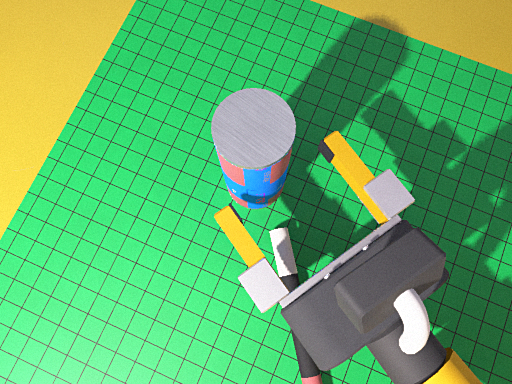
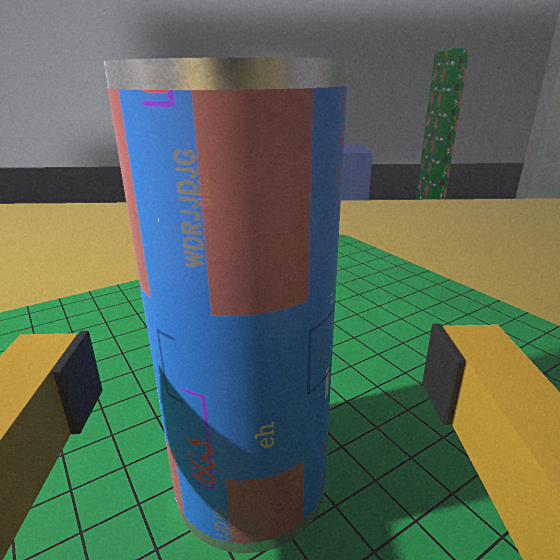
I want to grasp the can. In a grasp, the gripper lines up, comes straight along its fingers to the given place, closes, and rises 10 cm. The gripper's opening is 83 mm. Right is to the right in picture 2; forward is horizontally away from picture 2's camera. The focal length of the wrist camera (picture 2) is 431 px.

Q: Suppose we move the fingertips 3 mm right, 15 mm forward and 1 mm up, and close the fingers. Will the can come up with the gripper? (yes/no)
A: yes

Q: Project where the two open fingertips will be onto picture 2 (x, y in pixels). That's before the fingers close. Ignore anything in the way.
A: [126, 326] and [420, 320]

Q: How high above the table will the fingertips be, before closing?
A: 68 mm

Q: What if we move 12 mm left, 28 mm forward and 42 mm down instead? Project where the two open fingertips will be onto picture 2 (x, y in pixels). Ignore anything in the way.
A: [116, 411] and [352, 405]

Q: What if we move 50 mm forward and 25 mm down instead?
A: [159, 336] and [377, 332]

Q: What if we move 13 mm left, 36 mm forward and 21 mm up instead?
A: [87, 231] and [359, 227]
